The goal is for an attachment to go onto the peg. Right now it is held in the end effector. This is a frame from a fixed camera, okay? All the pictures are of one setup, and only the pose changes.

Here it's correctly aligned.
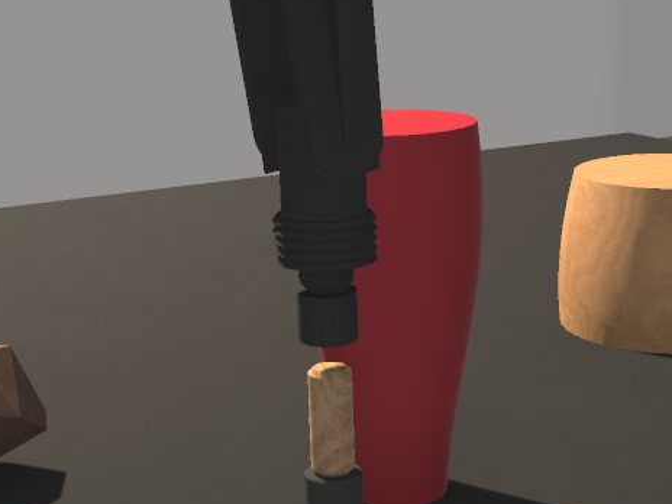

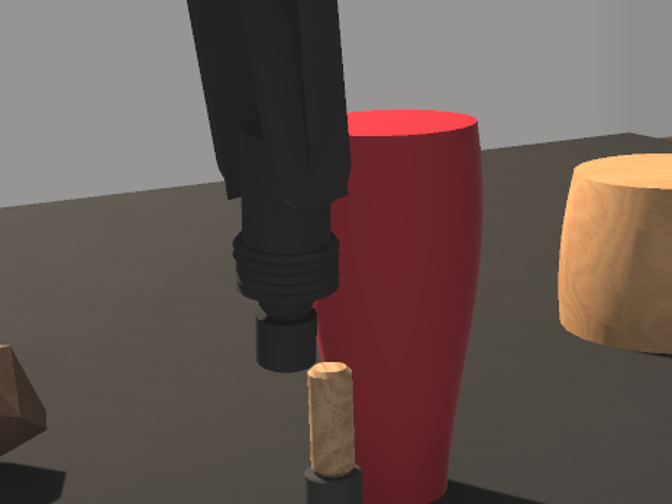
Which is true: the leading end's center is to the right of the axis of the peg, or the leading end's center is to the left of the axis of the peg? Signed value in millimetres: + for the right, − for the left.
-12
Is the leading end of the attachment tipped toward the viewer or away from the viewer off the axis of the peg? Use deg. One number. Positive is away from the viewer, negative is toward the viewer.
8.2
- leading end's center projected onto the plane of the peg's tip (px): [287, 375]
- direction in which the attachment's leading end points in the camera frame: [-0.01, 0.94, 0.35]

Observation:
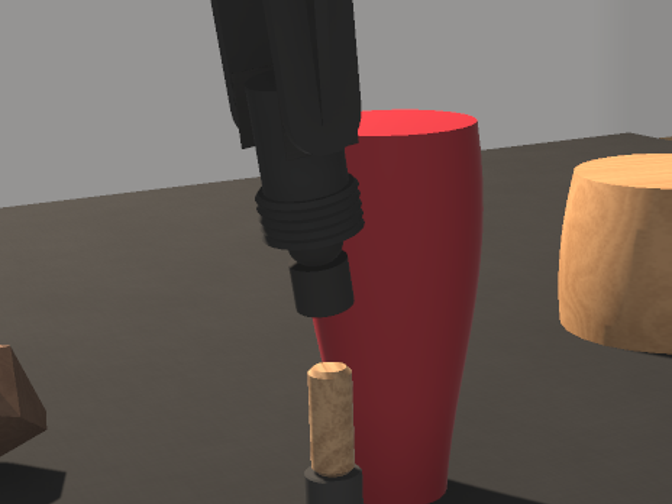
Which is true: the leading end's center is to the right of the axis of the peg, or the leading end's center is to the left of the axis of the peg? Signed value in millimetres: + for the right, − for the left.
-1
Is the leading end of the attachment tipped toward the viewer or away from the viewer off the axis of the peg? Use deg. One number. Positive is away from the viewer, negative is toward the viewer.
8.5
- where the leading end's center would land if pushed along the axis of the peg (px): [327, 362]
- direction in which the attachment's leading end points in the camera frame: [0.15, 0.92, 0.35]
